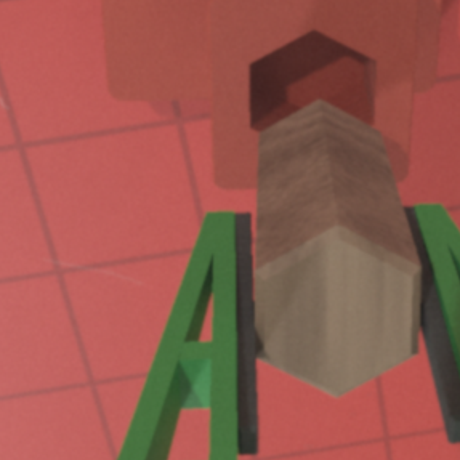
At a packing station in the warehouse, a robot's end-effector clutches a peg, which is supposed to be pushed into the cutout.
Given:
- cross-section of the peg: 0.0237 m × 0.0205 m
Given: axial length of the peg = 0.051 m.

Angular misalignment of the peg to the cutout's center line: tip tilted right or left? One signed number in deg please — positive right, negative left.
0
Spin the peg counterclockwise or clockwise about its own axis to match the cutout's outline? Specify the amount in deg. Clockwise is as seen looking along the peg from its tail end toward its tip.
0°
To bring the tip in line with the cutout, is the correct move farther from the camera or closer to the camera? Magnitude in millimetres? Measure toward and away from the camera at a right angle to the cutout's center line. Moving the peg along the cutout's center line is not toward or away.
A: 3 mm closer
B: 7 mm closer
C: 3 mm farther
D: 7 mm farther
B
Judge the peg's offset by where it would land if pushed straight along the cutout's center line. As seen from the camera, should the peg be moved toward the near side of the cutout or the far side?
near
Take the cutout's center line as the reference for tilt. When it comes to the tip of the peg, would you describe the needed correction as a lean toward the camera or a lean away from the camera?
Toward
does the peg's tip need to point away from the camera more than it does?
no
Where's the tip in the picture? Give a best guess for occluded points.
(319, 162)
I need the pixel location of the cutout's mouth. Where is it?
(312, 94)
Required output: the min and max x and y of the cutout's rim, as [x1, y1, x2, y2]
[249, 33, 376, 153]
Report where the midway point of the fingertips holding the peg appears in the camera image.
(324, 219)
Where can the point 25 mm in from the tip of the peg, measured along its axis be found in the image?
(327, 226)
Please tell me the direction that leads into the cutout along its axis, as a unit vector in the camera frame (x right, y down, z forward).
[-0.09, -0.42, 0.91]
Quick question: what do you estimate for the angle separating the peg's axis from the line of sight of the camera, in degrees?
22
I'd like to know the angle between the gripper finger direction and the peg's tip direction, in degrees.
12
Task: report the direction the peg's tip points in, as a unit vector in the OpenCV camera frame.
[-0.05, -0.22, 0.97]
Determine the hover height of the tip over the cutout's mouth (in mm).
11
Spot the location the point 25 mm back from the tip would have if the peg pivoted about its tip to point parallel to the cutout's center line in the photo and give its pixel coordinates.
(332, 256)
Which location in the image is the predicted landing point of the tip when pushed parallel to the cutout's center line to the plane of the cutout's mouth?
(314, 129)
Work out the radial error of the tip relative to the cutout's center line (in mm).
7
